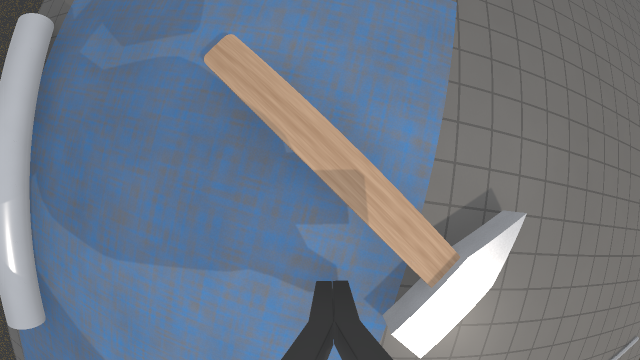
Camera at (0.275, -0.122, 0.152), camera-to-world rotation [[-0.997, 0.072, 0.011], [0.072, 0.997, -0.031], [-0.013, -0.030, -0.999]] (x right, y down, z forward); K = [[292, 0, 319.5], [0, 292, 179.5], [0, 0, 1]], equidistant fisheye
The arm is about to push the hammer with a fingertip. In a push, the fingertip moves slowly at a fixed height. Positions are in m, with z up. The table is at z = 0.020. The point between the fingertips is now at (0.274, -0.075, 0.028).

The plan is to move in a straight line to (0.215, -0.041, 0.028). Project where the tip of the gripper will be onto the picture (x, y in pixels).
(453, 338)

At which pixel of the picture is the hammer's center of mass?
(440, 275)

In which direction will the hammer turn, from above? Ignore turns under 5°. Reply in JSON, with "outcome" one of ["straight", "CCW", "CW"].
{"outcome": "CCW"}

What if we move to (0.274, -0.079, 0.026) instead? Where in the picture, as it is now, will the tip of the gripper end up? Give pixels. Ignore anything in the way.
(331, 283)
